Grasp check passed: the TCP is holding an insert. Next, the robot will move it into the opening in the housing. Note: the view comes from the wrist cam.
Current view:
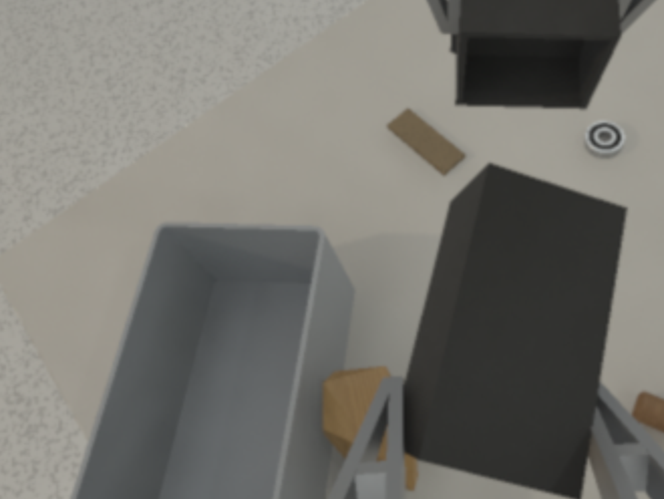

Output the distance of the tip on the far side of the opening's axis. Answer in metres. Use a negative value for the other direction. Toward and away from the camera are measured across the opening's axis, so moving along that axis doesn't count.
0.0016

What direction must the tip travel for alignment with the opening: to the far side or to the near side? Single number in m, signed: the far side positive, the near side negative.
-0.0016

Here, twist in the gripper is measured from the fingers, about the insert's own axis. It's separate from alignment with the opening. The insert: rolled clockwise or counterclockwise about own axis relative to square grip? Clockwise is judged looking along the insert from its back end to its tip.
clockwise

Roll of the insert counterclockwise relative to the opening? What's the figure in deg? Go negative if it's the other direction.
-14

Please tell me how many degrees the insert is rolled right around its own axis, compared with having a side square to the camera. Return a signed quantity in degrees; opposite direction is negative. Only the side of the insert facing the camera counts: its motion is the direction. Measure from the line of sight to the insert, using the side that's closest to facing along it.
18

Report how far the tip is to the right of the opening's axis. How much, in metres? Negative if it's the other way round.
-0.0001

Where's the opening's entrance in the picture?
[529, 74]

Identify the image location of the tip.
[531, 204]

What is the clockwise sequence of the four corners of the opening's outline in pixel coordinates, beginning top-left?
[467, 36], [611, 40], [581, 106], [461, 102]

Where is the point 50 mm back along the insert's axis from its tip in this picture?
[477, 462]

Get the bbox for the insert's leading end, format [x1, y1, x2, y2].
[449, 162, 627, 238]

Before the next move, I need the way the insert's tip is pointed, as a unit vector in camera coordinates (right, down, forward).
[0.24, -0.92, 0.32]

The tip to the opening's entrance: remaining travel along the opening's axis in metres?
0.0289 m

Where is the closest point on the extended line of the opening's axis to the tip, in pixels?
[532, 201]

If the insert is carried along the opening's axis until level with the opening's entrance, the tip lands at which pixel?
[529, 78]
